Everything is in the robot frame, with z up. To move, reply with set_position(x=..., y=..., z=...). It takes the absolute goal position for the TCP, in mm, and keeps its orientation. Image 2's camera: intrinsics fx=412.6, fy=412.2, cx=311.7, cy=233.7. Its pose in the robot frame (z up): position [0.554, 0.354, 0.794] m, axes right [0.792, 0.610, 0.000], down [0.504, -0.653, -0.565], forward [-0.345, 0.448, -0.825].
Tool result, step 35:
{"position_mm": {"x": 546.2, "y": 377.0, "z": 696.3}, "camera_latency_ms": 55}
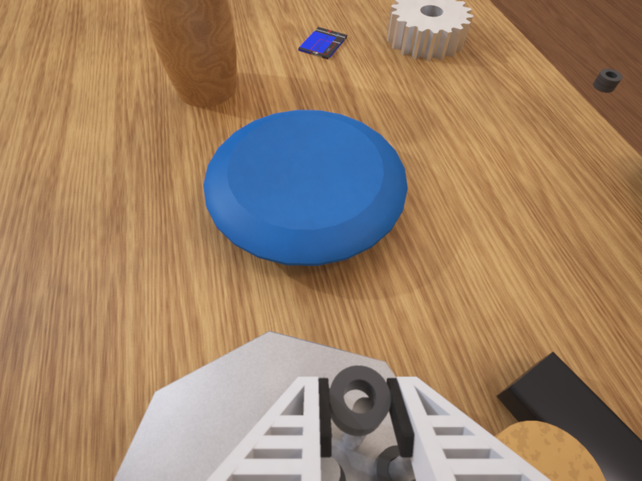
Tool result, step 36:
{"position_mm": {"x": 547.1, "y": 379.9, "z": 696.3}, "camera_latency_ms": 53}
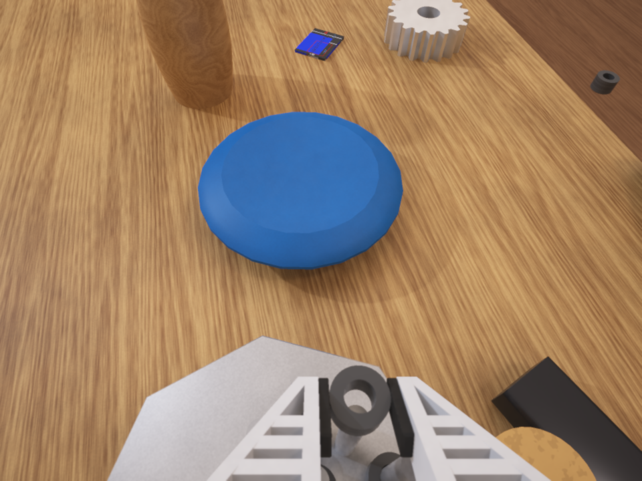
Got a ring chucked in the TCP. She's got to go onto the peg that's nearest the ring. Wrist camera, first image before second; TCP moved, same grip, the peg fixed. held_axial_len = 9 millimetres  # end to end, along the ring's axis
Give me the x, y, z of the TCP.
{"x": 547.1, "y": 379.9, "z": 696.3}

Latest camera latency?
53 ms

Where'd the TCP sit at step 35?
{"x": 546.2, "y": 377.0, "z": 696.3}
